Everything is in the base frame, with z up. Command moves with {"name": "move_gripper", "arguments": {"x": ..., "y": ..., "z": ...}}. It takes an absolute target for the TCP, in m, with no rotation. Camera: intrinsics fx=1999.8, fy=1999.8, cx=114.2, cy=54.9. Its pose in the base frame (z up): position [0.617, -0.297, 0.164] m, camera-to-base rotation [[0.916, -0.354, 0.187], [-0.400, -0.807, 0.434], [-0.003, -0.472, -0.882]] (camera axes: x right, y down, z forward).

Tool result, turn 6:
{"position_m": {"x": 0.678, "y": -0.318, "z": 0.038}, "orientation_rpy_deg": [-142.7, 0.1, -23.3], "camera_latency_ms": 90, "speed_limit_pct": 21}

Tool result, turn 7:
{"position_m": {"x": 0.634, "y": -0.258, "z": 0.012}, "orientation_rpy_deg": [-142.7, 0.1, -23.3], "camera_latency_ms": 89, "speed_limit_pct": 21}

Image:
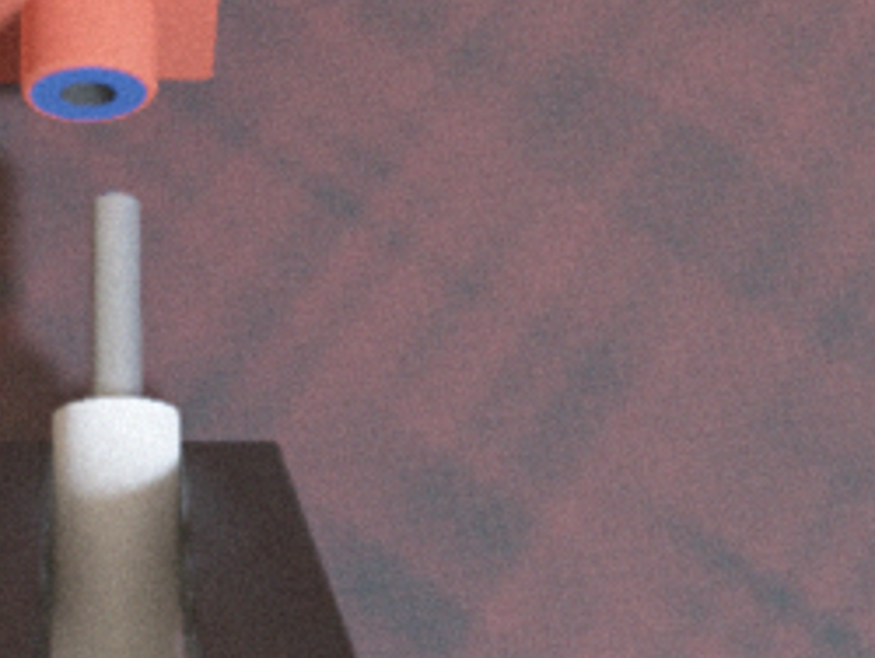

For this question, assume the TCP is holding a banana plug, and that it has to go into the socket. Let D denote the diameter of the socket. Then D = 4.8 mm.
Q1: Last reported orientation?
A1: [-142.7, 0.1, -23.3]
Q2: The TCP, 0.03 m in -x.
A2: {"name": "move_gripper", "arguments": {"x": 0.604, "y": -0.258, "z": 0.012}}
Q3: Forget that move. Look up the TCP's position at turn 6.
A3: {"x": 0.678, "y": -0.318, "z": 0.038}
